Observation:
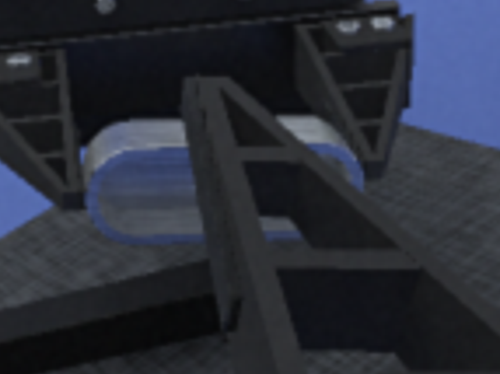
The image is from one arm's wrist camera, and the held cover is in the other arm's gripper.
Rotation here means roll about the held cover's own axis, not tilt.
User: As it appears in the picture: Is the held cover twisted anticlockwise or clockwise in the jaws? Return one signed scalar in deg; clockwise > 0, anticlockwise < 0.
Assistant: 4.7
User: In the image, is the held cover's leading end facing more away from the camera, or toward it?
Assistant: toward
